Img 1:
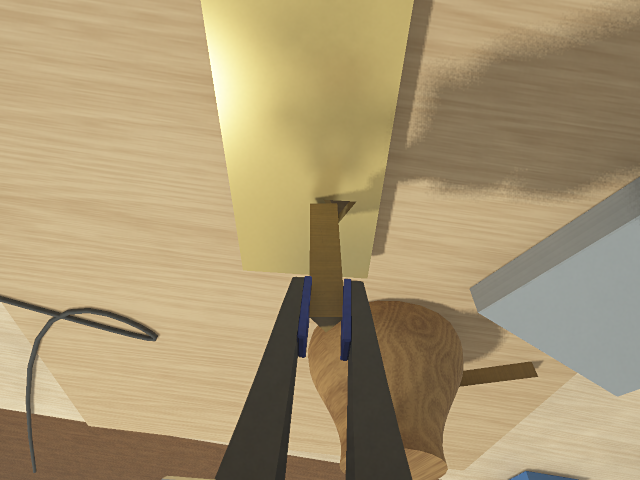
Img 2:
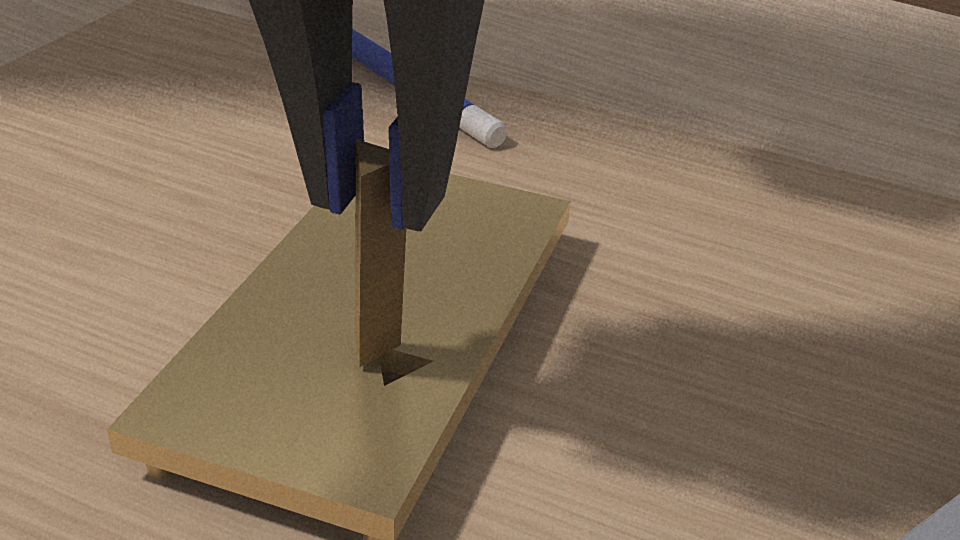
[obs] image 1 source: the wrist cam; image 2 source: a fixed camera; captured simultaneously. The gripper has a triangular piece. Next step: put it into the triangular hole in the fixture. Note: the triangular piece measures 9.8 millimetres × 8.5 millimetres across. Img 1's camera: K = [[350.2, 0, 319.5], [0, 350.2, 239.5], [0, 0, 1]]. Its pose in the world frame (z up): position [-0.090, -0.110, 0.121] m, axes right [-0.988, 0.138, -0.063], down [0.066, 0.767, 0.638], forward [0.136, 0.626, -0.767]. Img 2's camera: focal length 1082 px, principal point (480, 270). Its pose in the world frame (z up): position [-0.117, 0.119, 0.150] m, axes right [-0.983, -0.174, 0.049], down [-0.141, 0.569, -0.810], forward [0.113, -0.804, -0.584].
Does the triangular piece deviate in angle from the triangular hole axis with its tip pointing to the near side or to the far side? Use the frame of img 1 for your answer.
near side
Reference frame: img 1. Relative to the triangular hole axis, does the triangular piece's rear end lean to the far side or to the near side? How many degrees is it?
7° to the far side
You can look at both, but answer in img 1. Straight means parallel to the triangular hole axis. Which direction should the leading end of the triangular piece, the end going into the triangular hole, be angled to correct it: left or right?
right
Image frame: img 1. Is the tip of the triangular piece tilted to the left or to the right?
The tip is tilted to the left.
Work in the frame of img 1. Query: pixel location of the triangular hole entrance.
(339, 208)
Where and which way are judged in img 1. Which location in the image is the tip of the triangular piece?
(323, 209)
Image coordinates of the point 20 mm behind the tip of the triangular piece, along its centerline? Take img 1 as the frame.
(324, 250)
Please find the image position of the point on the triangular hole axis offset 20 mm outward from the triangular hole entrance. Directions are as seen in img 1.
(338, 243)
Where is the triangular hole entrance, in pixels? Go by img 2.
(398, 363)
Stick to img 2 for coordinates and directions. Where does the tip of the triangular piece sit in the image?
(371, 347)
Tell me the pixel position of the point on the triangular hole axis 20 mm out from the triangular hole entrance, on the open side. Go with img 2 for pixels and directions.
(399, 280)
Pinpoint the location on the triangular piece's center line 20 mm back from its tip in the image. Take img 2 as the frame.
(373, 273)
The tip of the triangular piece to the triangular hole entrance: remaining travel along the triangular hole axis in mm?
1.8 mm
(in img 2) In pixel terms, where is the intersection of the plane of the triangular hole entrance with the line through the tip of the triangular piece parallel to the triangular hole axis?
(371, 354)
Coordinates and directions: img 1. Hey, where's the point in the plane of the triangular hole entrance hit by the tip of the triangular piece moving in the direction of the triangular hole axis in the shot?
(323, 206)
